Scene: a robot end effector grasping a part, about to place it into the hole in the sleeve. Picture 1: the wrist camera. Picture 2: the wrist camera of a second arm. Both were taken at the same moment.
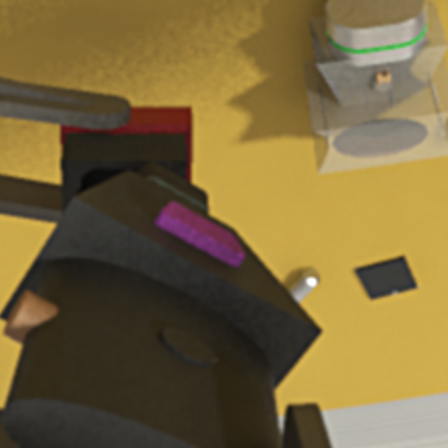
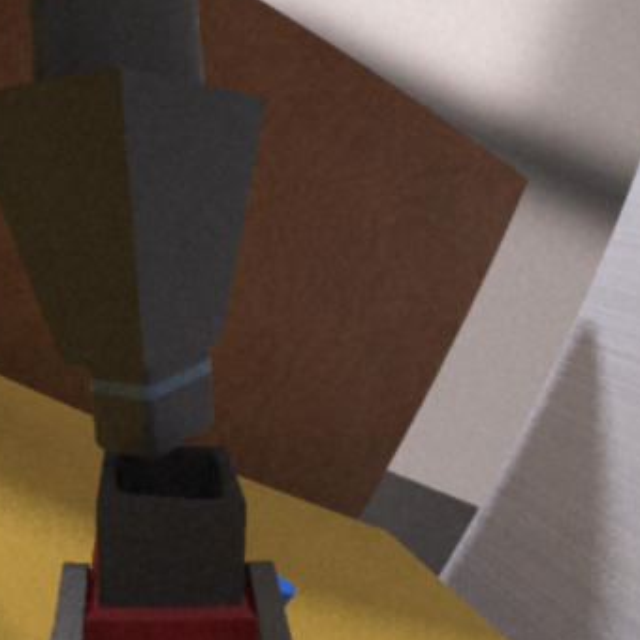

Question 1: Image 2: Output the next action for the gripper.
Swing the part's back end 4° right, pivoting on its tip. Twist it 31° counterclockwise, as seen from its back end. Shift the part 2 mm right and 8 mm towards the camera. Then push it straight in.
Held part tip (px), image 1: (165, 197)
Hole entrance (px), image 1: (123, 200)
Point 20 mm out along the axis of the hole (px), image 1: (118, 256)
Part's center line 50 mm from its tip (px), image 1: (159, 349)
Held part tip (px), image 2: (152, 437)
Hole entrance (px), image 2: (168, 472)
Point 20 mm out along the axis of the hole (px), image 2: (168, 311)
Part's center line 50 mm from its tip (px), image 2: (126, 54)
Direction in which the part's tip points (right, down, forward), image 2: [0.07, 1.00, 0.02]
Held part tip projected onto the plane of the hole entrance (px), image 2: (152, 454)
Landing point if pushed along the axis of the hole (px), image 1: (165, 192)
